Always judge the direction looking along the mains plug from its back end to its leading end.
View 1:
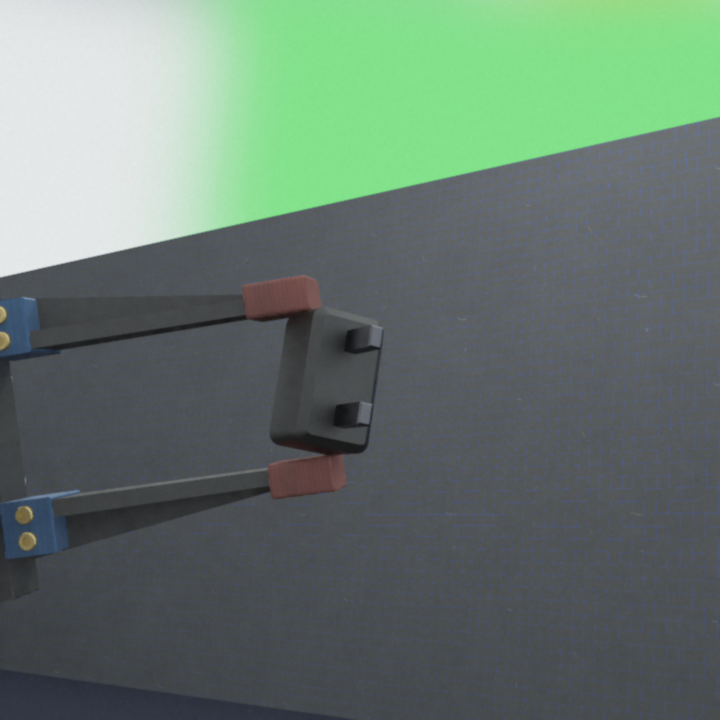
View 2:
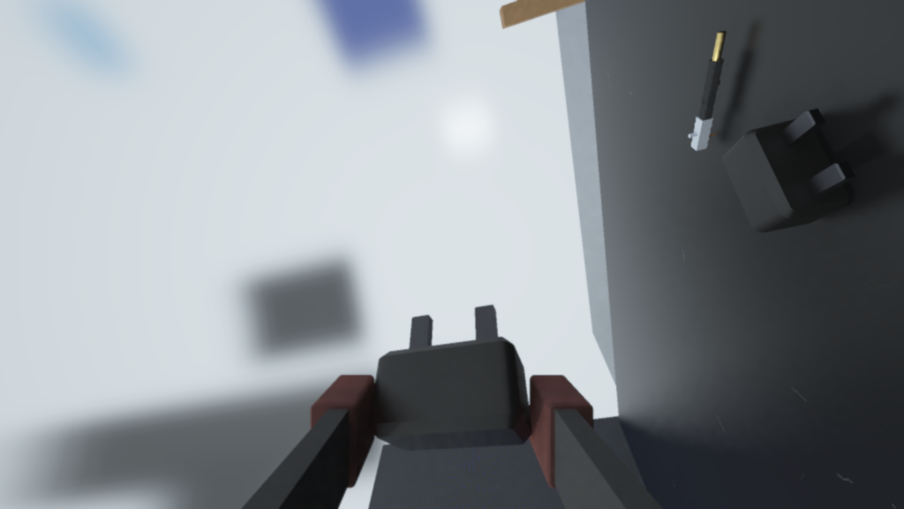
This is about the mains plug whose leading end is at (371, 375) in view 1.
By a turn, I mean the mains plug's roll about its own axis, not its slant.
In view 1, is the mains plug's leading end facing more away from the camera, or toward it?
Toward

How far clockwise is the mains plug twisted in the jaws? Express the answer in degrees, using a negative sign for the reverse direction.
-18

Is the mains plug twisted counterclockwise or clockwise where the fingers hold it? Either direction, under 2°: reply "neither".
Counterclockwise
